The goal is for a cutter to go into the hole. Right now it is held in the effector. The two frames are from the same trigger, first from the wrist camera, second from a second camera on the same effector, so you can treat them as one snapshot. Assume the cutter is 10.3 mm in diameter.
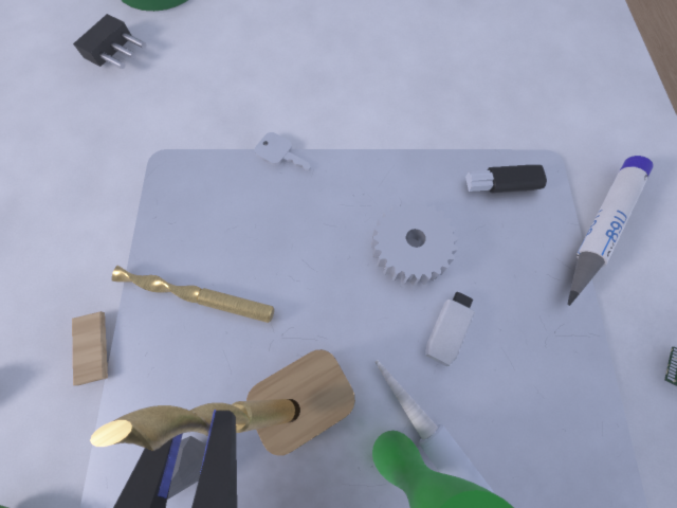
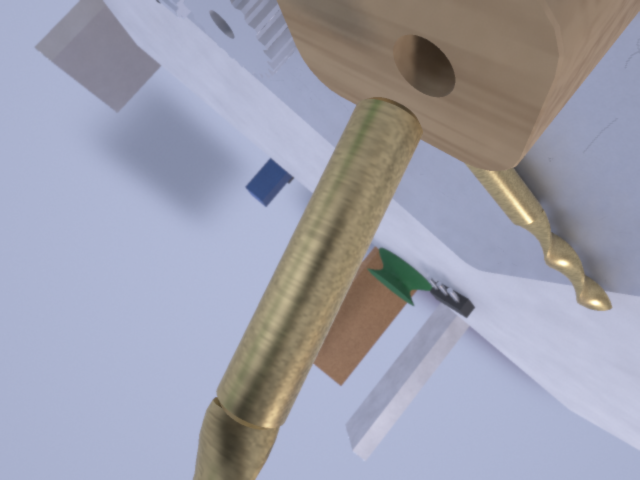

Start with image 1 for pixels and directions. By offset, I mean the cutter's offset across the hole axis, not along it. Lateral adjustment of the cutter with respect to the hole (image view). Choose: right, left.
Right

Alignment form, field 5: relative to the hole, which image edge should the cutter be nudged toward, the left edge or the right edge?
Right edge

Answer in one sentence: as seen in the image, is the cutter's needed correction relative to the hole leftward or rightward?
Its needed correction is rightward.

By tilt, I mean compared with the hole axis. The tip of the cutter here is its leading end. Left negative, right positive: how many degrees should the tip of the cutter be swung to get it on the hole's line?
-14°

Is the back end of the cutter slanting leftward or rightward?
It slants leftward.
